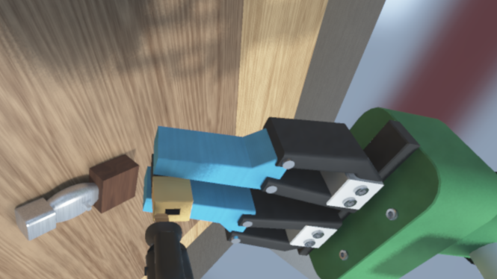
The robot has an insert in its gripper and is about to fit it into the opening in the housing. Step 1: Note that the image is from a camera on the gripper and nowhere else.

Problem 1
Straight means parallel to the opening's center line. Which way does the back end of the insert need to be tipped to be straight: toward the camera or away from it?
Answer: The back end needs to be tipped away from the camera.
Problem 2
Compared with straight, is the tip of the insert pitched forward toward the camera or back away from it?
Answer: The tip is pitched back away from the camera.
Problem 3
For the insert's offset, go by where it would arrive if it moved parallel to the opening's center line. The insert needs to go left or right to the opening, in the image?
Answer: Right
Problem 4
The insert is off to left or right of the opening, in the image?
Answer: Left
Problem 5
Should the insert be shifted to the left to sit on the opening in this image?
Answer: No
